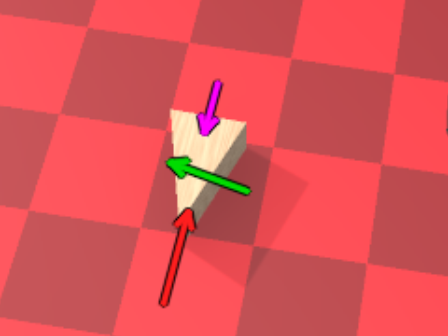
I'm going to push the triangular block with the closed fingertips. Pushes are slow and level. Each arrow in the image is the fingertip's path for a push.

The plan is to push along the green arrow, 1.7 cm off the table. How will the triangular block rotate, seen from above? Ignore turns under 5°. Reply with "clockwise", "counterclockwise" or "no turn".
clockwise
